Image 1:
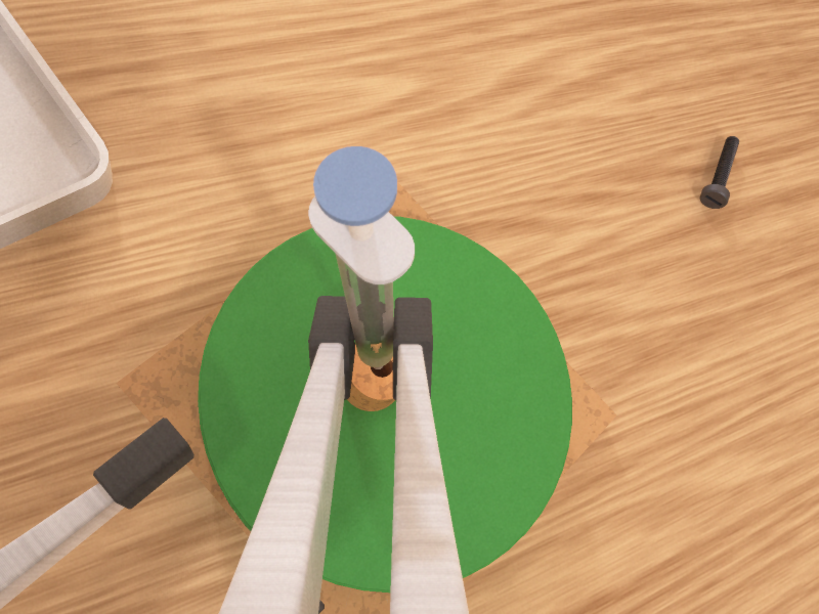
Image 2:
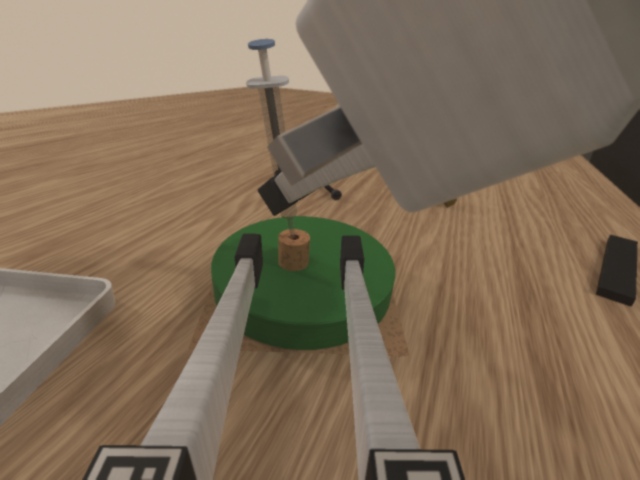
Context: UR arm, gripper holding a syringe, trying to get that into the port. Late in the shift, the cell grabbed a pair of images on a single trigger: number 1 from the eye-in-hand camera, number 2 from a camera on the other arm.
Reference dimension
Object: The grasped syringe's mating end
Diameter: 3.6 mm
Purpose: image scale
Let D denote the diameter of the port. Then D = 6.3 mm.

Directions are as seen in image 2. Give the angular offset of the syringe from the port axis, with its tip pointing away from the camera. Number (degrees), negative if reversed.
8
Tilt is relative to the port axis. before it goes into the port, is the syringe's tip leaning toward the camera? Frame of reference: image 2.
no
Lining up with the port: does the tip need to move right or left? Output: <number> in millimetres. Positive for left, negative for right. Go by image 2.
-0.9
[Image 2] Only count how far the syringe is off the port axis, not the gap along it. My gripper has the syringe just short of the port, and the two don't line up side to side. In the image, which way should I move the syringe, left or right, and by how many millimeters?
Right, 0.9 mm
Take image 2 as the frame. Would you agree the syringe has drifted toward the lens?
Yes
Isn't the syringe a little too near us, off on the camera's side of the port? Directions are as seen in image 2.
Yes
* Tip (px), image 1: (377, 364)
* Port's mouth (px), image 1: (381, 366)
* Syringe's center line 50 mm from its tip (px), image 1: (370, 307)
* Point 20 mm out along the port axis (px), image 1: (396, 347)
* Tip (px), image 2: (292, 235)
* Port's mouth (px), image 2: (294, 237)
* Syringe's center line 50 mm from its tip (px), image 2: (280, 158)
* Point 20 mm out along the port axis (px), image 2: (294, 206)
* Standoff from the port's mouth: 1.6 mm
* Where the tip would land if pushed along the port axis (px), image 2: (292, 237)
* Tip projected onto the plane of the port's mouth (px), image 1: (377, 365)
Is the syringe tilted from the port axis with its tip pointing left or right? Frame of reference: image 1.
Right
